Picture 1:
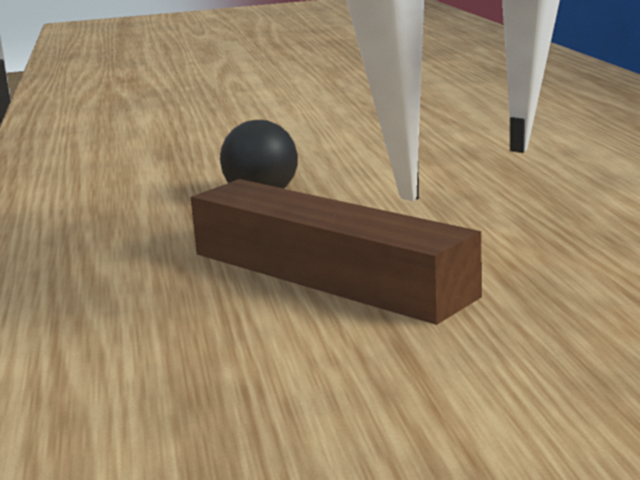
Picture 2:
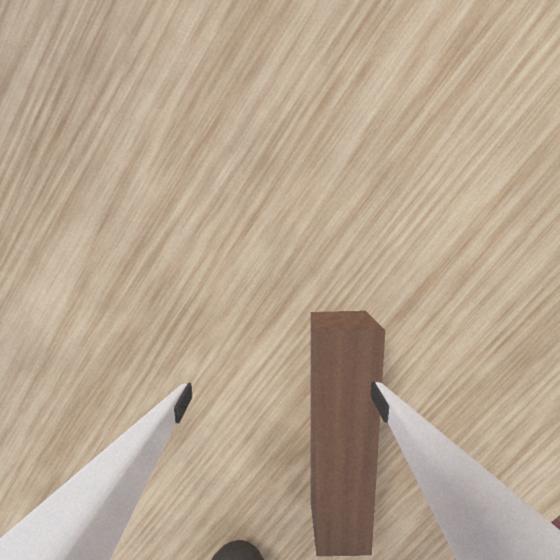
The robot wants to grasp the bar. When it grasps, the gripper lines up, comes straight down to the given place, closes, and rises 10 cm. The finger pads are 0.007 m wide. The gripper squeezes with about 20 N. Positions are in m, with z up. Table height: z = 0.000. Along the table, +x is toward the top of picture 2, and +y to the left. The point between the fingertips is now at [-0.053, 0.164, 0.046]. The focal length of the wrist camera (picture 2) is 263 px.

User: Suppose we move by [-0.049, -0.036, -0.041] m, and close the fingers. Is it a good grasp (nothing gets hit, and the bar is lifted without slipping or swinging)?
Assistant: Yes.
